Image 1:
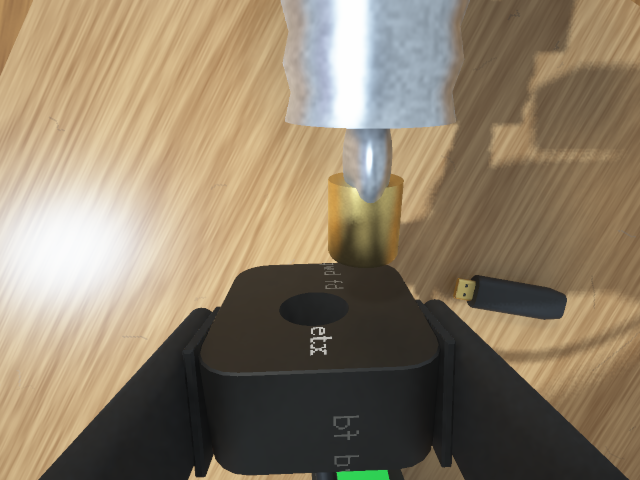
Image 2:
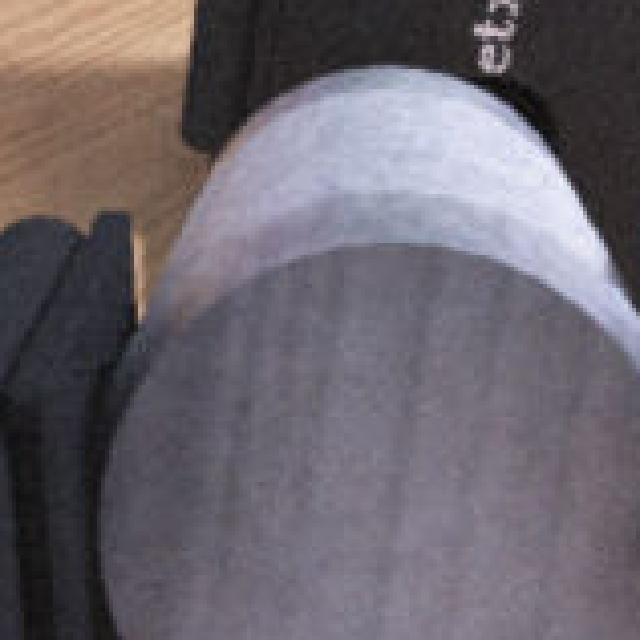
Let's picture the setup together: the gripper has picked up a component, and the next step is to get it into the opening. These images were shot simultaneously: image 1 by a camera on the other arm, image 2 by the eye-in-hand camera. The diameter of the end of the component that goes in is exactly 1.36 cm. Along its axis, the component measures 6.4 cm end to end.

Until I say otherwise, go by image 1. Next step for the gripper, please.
Swing the component's tail end 5.4° to the far side, pivoting on its tip. Shift the component 9.9 mm left and 1.2 mm to the near side. Then slide it straight in.
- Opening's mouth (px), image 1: (314, 307)
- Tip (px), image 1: (362, 253)
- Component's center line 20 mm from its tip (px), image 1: (366, 149)
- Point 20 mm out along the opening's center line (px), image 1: (310, 211)
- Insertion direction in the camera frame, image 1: [0.03, 0.95, 0.30]
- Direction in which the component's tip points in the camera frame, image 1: [0.01, 0.92, 0.39]
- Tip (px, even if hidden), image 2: (383, 178)
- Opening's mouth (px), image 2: (486, 148)
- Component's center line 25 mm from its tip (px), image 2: (386, 264)
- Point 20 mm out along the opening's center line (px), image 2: (506, 225)
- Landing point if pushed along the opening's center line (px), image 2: (382, 139)
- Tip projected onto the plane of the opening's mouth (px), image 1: (362, 304)
